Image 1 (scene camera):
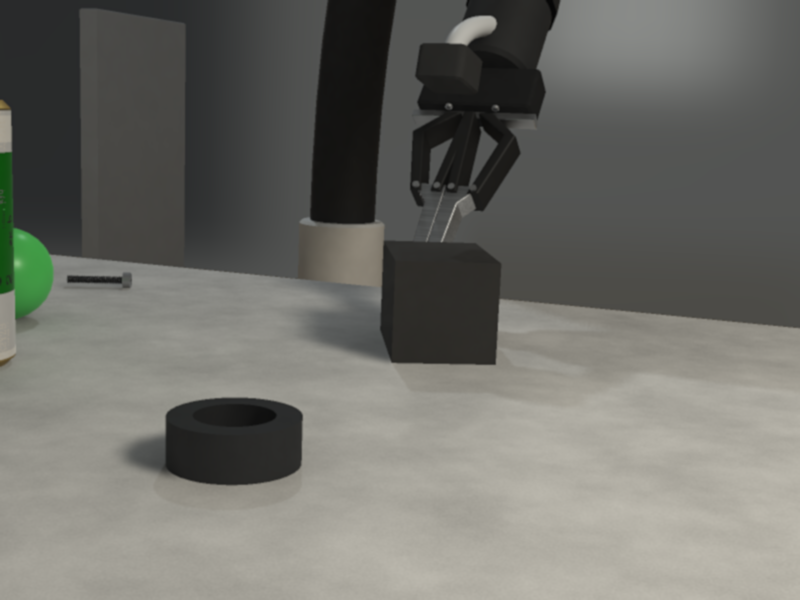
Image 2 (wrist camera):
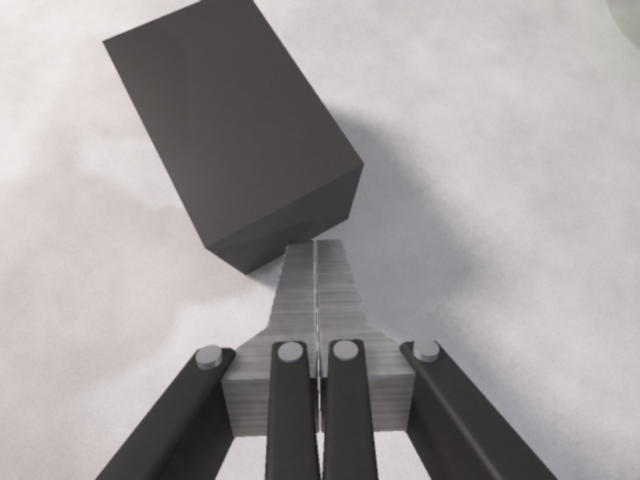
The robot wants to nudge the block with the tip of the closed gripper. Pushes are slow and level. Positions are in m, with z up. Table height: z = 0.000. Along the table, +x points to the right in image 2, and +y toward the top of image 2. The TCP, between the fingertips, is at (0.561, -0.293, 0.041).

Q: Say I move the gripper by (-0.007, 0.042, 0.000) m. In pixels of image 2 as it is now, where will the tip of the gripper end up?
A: (299, 155)

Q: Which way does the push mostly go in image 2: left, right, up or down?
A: up

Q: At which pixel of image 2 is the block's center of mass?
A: (244, 143)

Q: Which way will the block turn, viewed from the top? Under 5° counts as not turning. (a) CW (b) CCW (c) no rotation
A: b
